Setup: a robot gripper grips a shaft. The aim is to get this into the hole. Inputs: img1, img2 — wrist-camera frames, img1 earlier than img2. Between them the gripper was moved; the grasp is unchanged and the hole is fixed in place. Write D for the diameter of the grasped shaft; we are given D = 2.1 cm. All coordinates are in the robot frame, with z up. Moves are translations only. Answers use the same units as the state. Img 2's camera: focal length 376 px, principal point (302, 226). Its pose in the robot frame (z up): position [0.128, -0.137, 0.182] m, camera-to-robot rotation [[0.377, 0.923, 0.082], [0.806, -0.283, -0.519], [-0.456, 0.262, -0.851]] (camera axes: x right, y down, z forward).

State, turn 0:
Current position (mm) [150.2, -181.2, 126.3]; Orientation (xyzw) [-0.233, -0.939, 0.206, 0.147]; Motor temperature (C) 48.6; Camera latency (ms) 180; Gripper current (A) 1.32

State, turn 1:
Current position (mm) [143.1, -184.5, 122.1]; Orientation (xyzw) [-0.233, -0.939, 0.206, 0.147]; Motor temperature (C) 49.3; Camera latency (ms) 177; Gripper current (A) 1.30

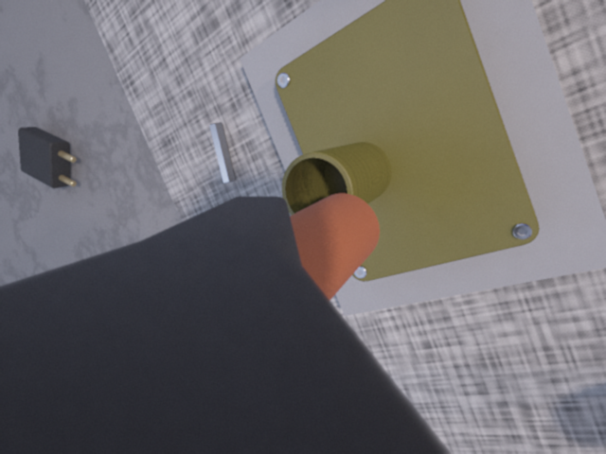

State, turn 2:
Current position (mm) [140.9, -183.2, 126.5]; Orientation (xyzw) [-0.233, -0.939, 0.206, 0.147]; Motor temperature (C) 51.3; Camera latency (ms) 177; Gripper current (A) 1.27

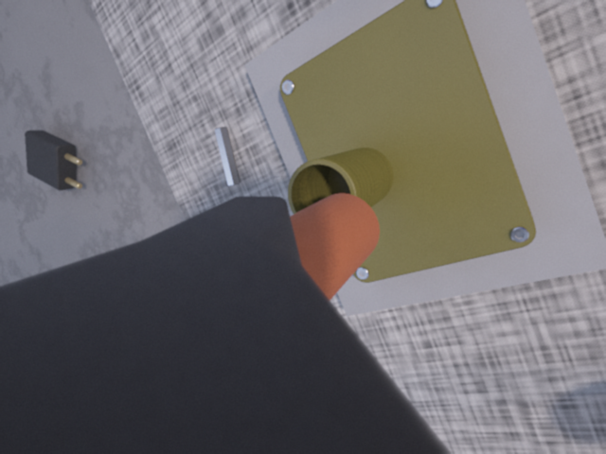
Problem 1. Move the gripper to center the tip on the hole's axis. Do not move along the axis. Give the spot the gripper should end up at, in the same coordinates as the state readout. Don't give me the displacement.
[130.1, -191.3, 126.5]

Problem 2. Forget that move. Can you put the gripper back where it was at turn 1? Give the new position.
[143.1, -184.5, 122.1]

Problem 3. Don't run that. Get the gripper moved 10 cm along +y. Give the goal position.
[140.9, -83.2, 126.5]

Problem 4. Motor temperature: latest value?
51.3 C
